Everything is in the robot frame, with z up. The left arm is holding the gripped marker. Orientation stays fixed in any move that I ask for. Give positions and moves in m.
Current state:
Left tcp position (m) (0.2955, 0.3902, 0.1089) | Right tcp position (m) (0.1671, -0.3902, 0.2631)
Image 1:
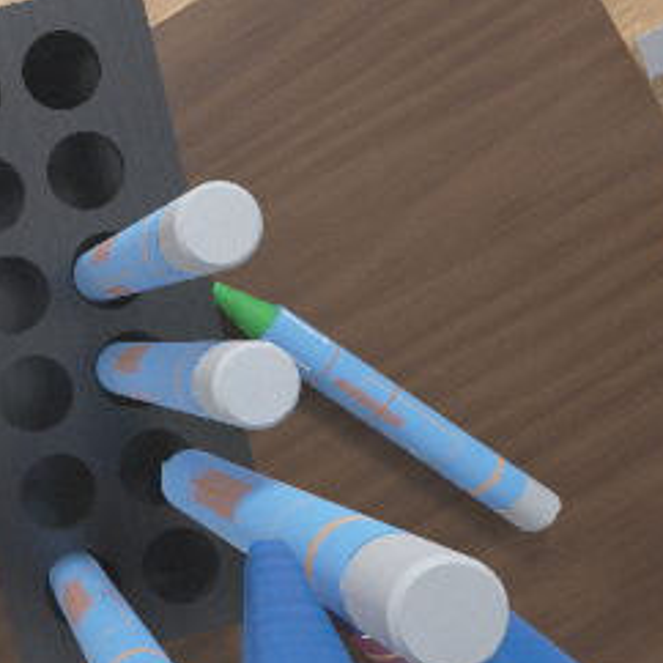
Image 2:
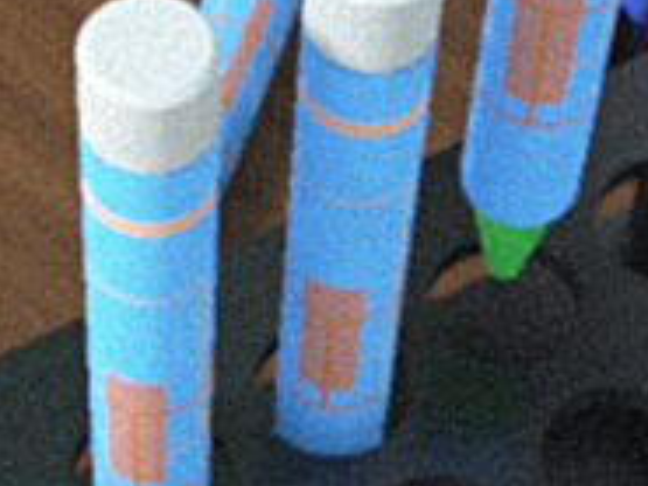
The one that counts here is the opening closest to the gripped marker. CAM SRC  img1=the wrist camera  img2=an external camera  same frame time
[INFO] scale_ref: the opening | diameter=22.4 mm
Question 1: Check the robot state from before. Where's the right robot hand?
(0.1671, -0.3902, 0.2631)
